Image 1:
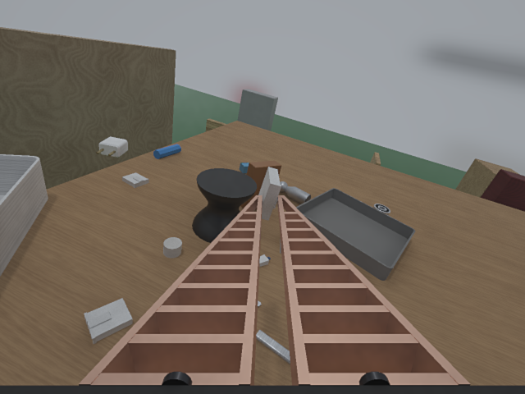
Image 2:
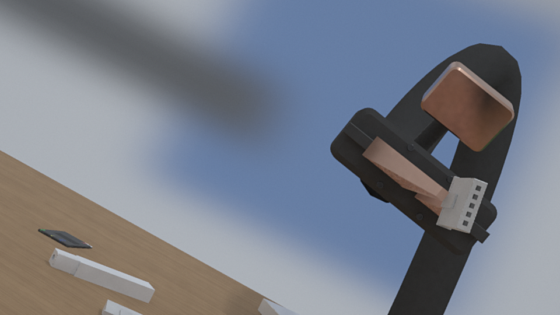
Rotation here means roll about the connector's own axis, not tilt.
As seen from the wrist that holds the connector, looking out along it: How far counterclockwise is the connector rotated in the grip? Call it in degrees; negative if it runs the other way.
-17.9
